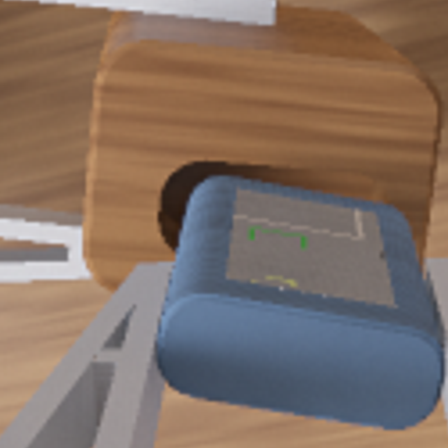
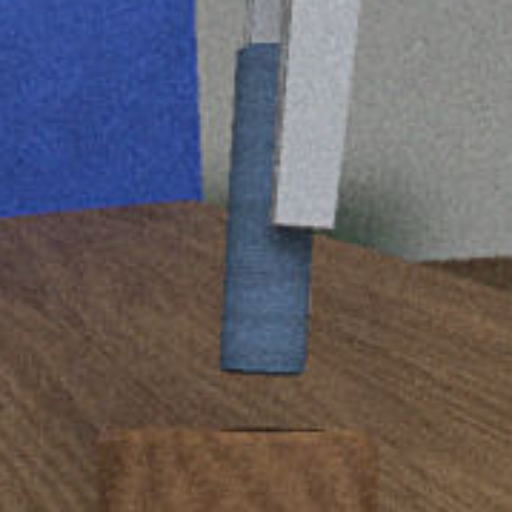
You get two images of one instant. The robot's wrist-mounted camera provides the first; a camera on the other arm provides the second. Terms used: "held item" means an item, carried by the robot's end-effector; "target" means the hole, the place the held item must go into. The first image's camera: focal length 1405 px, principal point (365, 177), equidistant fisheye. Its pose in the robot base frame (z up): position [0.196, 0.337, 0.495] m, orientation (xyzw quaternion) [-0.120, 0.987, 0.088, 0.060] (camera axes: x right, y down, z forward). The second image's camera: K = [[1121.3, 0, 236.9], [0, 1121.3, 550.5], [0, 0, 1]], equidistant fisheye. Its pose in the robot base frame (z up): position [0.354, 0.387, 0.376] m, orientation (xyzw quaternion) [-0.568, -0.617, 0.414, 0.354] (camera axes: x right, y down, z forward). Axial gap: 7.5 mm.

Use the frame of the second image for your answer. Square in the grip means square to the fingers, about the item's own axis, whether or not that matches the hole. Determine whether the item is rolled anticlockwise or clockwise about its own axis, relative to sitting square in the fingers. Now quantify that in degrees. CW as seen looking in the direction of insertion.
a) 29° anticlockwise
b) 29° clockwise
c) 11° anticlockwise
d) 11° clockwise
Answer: d
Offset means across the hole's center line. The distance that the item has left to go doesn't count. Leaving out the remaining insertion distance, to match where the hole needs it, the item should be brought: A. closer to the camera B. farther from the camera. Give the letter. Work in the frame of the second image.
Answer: A
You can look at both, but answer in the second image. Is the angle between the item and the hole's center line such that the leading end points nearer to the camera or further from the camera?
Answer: further
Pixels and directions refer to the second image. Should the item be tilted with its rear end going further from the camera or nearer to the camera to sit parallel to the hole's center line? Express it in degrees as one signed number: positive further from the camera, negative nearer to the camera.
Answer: +5
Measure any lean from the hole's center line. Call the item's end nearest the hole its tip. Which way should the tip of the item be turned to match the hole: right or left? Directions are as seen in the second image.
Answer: Right
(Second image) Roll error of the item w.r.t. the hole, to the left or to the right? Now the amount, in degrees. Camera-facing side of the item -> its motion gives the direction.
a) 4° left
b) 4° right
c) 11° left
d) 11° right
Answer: a
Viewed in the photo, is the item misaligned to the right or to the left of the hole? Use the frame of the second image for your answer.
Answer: Left
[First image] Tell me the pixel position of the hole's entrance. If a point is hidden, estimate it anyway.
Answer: (275, 217)
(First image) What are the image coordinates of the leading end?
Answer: (298, 230)
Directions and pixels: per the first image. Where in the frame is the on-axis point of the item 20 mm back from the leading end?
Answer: (299, 291)
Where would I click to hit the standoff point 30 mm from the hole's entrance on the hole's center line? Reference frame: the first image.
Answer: (302, 294)
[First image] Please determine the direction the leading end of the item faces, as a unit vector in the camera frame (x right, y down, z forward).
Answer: [-0.05, -0.27, 0.96]
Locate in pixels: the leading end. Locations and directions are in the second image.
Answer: (265, 369)
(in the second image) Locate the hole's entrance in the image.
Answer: (270, 429)
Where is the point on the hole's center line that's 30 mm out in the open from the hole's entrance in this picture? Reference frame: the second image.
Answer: (269, 192)
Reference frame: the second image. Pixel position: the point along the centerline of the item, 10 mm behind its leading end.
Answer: (269, 291)
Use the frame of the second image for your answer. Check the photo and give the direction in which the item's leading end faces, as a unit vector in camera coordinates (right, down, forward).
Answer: [-0.05, 0.98, 0.21]
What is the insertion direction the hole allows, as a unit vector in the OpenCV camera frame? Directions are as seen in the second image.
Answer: [0.00, 0.99, 0.12]
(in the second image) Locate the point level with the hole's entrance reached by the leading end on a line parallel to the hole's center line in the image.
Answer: (265, 429)
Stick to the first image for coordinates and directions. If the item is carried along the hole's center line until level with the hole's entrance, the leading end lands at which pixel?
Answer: (291, 214)
